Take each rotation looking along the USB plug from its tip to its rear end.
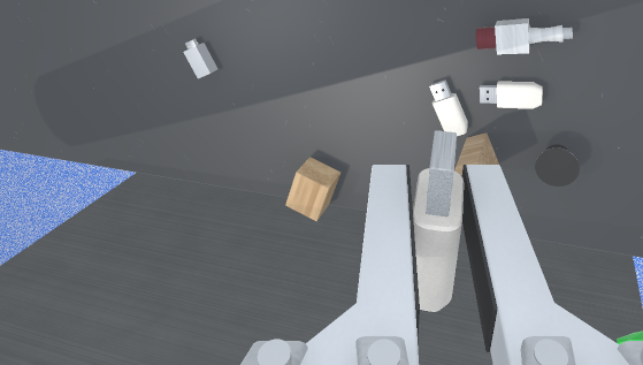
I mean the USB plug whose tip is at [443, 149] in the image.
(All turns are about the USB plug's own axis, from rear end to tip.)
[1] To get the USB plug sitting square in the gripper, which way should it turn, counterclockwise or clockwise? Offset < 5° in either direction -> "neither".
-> counterclockwise
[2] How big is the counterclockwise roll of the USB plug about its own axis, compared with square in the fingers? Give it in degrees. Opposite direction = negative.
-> -9.6
